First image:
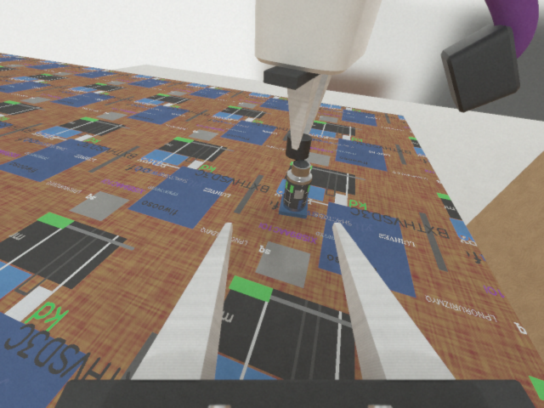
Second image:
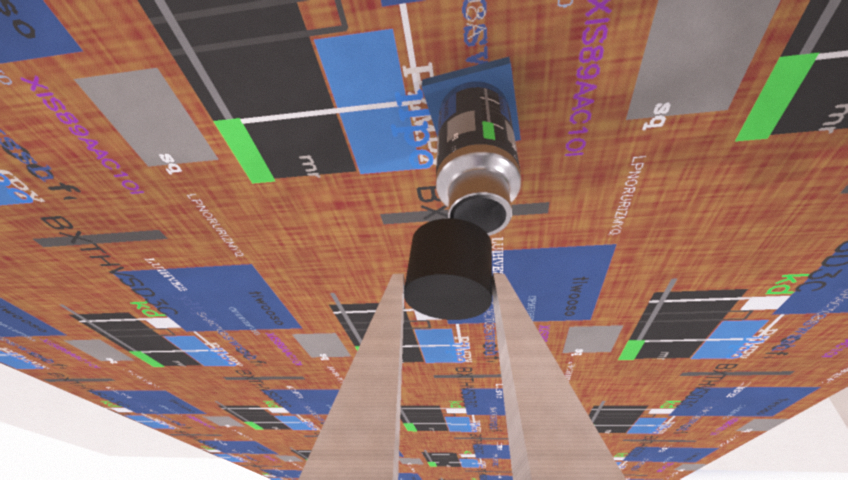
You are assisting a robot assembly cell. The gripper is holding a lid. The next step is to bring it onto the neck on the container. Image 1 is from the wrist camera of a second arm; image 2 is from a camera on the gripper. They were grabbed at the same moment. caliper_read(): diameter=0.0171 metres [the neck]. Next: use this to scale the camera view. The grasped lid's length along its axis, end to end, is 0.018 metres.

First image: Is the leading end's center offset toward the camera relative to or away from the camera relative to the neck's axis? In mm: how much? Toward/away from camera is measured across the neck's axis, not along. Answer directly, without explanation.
9.1 mm away

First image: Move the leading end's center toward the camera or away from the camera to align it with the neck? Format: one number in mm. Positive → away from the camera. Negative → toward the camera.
-9.1

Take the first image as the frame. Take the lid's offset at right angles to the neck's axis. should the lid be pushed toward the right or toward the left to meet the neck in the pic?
toward the right

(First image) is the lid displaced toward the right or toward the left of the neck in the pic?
toward the left

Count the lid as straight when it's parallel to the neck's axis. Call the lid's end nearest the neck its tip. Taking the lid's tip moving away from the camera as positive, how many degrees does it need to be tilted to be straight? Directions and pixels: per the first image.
4°

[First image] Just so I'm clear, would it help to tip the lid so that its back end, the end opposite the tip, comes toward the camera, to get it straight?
Yes
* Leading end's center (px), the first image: [296, 155]
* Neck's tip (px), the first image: [301, 163]
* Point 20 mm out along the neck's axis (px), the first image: [305, 143]
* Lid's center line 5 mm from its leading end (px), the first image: [297, 150]
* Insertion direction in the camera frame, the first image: [-0.07, 0.75, 0.66]
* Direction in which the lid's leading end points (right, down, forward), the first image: [-0.06, 0.79, 0.61]
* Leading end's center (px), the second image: [451, 244]
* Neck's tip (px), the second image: [480, 216]
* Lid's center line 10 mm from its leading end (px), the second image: [449, 273]
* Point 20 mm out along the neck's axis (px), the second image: [483, 277]
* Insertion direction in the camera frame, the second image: [0.05, -0.76, 0.65]
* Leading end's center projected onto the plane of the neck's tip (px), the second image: [451, 235]
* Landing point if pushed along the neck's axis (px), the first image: [296, 158]
